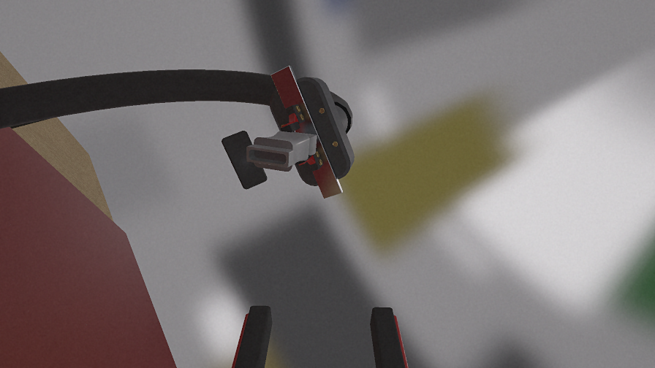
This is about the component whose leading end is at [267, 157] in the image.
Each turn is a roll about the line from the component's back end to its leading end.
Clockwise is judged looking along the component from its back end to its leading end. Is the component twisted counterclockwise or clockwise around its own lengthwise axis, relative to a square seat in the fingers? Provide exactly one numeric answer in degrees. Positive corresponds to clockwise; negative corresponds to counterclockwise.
-28

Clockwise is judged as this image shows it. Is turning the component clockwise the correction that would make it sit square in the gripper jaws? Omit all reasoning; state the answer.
no

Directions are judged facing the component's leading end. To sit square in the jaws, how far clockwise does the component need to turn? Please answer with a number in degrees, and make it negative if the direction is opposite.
-28

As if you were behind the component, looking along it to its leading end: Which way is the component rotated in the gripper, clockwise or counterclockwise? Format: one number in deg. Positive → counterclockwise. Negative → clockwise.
28
